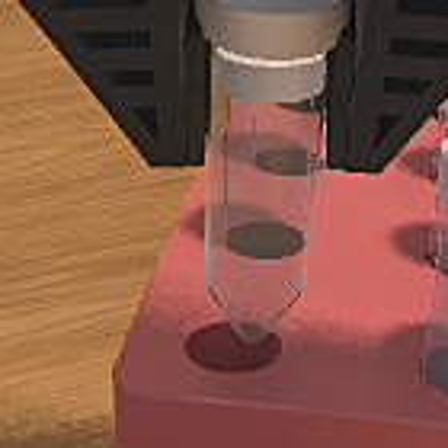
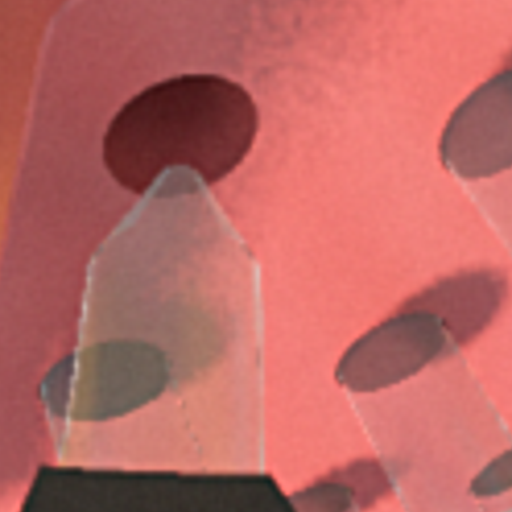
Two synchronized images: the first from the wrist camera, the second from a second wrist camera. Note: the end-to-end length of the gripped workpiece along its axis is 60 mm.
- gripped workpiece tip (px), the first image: (251, 334)
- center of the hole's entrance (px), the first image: (233, 346)
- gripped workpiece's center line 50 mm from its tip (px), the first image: (270, 47)
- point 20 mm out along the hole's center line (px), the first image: (235, 221)
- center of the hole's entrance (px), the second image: (181, 138)
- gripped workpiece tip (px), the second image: (180, 179)
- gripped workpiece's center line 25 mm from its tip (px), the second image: (165, 418)
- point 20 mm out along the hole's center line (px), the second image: (259, 308)
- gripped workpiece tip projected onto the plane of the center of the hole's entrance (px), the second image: (172, 161)
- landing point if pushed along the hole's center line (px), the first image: (251, 348)
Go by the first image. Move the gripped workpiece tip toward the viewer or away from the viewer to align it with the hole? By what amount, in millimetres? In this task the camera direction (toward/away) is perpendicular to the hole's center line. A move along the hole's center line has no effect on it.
away, 0.6 mm
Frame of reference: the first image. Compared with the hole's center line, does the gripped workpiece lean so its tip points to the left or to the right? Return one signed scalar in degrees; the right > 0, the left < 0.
-1.0
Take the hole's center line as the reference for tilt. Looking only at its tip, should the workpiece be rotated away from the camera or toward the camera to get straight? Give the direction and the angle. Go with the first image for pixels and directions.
Toward the camera, 18.0°
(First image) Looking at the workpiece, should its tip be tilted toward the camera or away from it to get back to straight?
toward
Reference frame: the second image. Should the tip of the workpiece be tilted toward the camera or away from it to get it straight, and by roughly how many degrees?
Toward the camera, 6.1°
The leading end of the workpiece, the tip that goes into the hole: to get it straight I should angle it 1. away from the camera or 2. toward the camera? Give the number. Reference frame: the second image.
2
